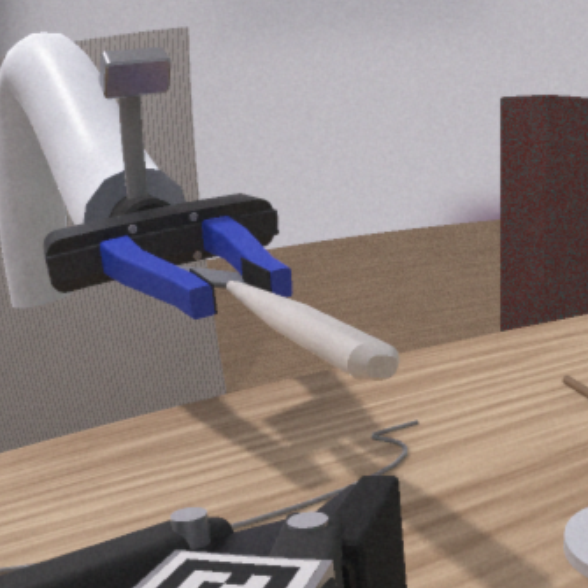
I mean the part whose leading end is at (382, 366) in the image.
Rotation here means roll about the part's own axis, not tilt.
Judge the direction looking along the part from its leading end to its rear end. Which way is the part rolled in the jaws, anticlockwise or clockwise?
Clockwise

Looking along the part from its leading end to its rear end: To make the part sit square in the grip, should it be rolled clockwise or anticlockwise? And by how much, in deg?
Anticlockwise, 18°

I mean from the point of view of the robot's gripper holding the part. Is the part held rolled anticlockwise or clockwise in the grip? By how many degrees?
Anticlockwise, 18°

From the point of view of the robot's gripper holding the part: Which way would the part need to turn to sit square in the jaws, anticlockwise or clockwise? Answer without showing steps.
Clockwise

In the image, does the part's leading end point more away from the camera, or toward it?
Toward
